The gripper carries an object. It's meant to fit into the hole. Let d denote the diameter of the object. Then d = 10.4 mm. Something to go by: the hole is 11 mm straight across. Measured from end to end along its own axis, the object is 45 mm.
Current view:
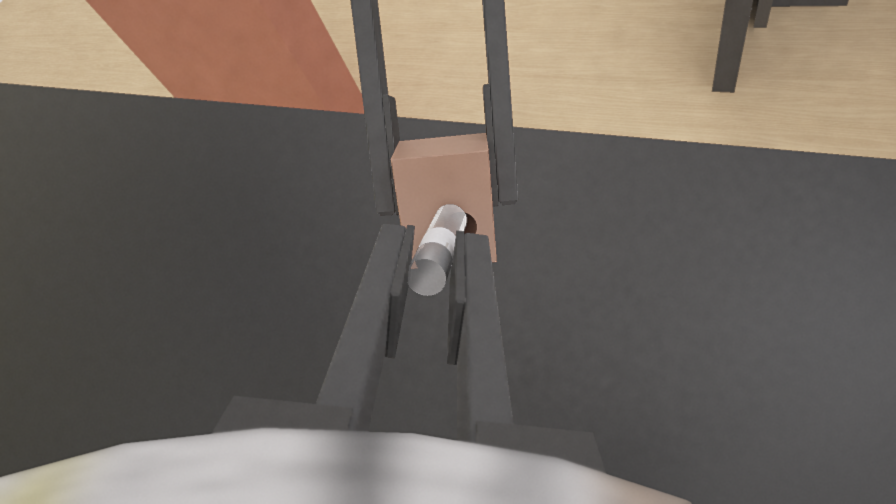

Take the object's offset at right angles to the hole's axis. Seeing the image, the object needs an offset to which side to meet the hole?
The right
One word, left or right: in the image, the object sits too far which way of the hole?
left
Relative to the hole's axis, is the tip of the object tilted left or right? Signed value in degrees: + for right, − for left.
7
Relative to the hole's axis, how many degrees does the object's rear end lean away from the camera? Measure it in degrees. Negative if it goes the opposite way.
-1
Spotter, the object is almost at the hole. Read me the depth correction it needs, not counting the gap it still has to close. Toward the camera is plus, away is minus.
-3.4 mm
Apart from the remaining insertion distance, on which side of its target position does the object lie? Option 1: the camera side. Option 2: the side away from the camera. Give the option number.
1
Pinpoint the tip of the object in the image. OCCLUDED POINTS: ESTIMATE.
(451, 218)
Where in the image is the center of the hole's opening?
(460, 227)
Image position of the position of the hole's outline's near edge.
(461, 211)
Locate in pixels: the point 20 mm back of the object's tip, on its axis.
(441, 241)
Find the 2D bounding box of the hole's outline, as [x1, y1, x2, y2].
[444, 211, 477, 242]
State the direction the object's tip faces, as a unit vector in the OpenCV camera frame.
[0.15, -0.39, 0.91]
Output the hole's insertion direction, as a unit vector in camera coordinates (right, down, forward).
[0.03, -0.42, 0.91]
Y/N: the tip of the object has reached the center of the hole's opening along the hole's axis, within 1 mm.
yes
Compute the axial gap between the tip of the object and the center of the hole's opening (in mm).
0.9
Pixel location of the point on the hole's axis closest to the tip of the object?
(460, 228)
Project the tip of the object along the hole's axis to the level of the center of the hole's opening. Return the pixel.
(451, 217)
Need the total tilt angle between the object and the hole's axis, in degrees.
7
